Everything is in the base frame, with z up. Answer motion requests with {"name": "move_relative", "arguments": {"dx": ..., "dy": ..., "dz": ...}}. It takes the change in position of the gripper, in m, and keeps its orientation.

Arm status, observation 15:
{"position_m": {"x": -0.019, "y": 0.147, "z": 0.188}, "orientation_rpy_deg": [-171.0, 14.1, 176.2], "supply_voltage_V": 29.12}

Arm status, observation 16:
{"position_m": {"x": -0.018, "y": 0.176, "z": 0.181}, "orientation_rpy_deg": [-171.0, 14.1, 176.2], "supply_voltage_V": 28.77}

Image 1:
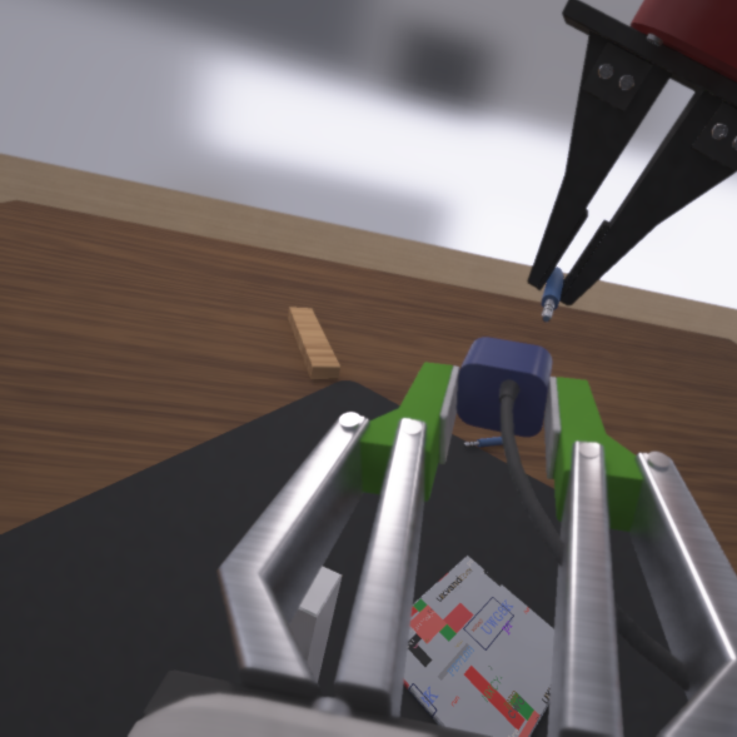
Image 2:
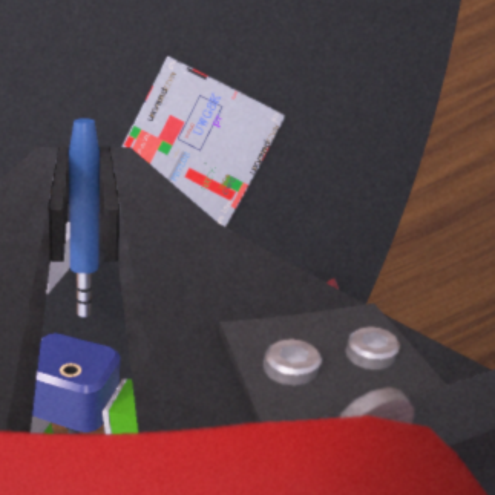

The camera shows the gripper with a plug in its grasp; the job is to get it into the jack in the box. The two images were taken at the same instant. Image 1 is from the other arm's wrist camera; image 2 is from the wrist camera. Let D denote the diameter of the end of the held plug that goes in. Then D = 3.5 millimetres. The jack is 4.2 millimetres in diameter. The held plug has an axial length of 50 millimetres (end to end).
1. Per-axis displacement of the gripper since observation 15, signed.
{"x": 0.001, "y": 0.029, "z": -0.007}
